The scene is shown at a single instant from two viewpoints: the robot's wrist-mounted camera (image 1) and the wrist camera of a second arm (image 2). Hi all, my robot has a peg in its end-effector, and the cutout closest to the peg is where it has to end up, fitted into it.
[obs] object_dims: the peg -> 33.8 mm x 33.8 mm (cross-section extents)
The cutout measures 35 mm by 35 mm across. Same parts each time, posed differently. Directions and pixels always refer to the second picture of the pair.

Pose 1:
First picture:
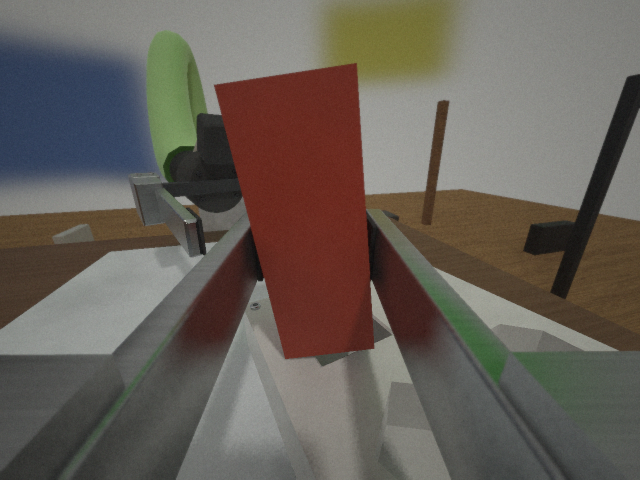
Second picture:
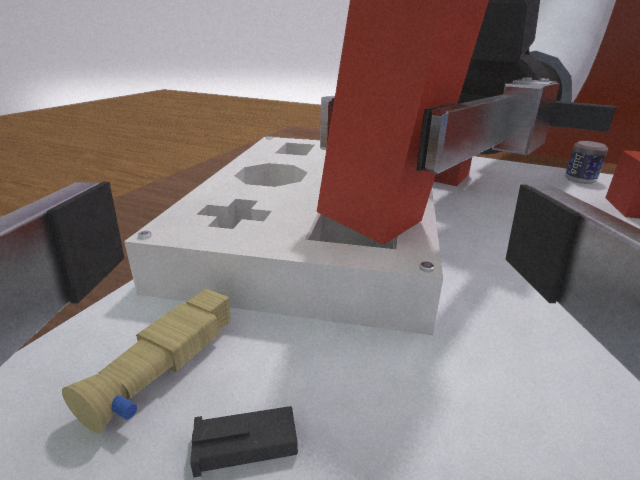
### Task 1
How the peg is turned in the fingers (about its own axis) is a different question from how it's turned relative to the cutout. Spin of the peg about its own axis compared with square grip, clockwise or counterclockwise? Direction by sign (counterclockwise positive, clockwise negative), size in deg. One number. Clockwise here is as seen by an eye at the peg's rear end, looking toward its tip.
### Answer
0
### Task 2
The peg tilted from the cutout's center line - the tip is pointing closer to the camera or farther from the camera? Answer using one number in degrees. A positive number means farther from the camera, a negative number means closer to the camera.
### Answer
+1
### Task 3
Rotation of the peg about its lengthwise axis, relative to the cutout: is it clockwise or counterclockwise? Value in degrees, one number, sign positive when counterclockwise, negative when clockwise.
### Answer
-27
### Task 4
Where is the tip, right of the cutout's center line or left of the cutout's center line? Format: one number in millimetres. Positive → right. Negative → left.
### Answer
+6.3
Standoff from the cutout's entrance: 3.8 mm

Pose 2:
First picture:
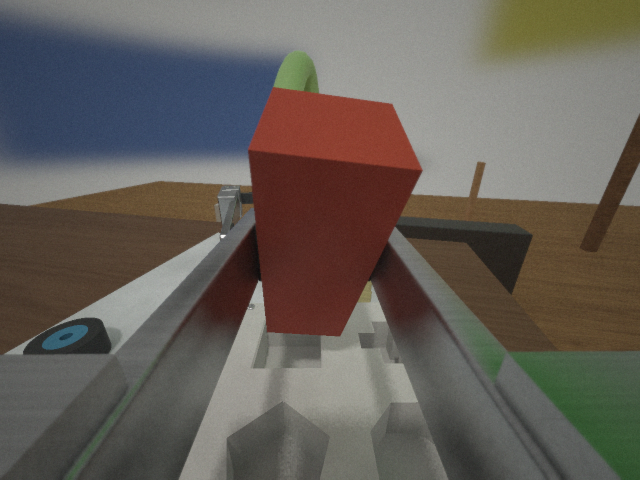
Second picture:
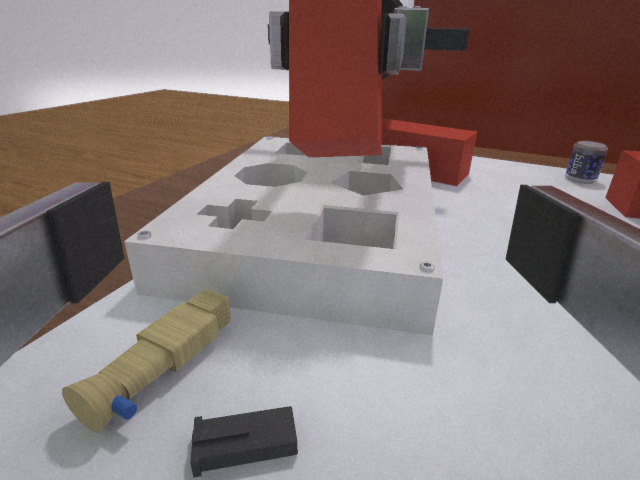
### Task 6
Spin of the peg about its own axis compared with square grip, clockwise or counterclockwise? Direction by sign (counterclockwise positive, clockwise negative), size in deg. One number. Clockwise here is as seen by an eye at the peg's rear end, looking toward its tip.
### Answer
-1
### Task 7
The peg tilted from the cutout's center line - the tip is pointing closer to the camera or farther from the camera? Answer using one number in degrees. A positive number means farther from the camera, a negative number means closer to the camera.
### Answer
-27
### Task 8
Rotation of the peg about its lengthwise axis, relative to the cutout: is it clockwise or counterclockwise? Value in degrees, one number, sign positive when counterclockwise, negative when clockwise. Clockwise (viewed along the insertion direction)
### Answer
0
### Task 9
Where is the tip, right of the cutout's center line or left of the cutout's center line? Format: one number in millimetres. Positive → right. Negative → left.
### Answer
-8.6
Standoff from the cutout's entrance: 31.6 mm

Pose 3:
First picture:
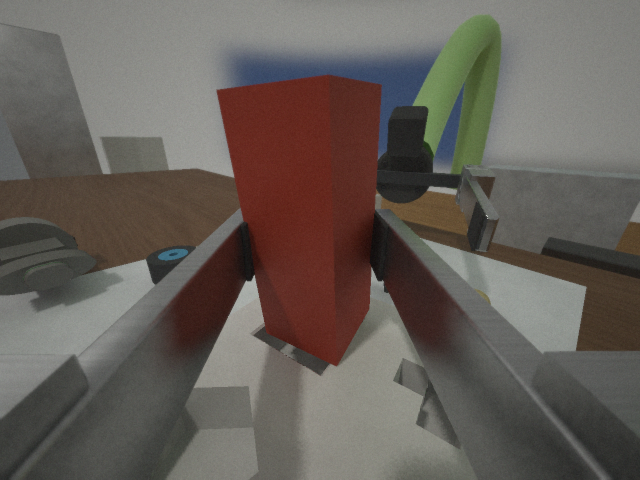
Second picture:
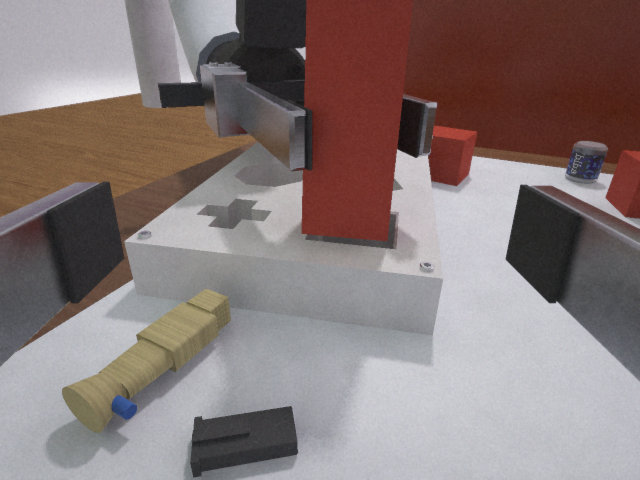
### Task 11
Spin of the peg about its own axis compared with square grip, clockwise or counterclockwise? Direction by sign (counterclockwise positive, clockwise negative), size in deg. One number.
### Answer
-31
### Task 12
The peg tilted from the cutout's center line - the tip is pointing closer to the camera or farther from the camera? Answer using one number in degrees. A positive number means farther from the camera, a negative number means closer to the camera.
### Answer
-6
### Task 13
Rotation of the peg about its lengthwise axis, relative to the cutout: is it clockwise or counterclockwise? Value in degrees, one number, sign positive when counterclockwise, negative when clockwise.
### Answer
+3
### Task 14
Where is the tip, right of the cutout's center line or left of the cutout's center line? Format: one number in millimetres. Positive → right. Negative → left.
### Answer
-3.5
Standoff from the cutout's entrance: 2.1 mm
